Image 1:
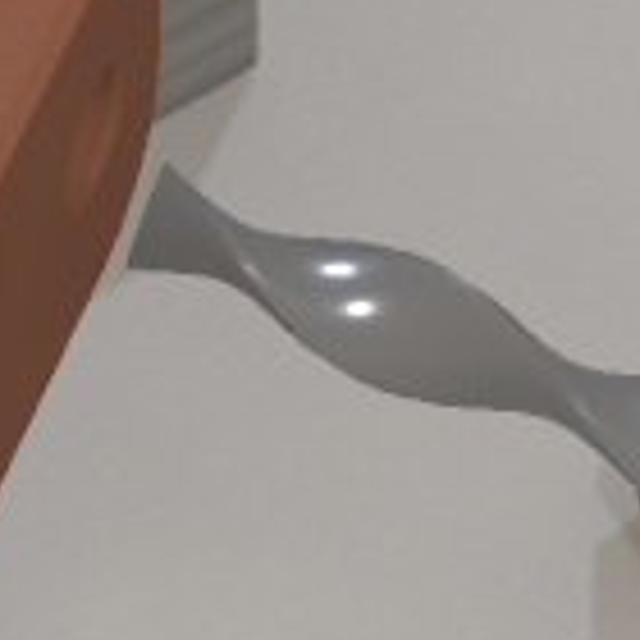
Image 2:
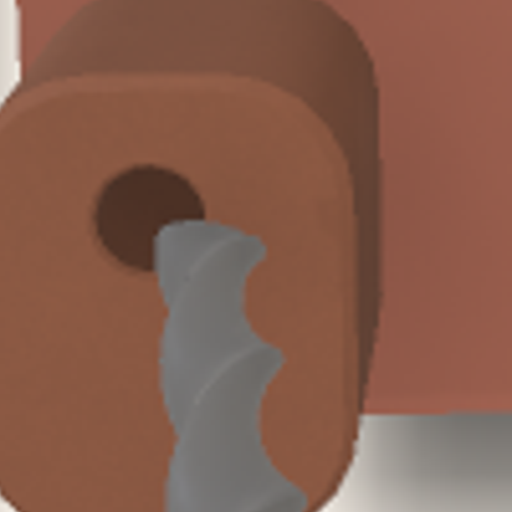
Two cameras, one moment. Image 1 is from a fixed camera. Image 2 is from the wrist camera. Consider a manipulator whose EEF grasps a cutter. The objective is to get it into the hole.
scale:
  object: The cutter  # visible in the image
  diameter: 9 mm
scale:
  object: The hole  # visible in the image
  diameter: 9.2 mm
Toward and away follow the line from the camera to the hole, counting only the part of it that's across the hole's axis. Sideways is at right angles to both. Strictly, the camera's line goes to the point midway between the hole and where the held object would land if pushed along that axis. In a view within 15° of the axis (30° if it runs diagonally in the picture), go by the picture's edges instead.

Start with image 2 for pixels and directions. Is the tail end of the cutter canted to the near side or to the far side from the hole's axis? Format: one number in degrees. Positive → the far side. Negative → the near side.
-4.3

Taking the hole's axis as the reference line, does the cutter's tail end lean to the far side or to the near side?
near side

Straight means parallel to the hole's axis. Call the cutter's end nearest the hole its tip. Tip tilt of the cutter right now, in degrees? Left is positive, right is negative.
+9.1°

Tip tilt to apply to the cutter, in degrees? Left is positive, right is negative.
-9.1°
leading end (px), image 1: [145, 215]
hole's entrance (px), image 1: [94, 136]
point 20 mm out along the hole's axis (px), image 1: [393, 228]
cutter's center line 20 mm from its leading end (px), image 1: [436, 338]
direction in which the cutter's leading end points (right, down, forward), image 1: [-0.91, -0.38, 0.16]
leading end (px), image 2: [210, 245]
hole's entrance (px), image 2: [149, 221]
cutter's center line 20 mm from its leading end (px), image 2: [220, 340]
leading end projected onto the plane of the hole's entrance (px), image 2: [216, 229]
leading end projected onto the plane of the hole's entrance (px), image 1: [91, 198]
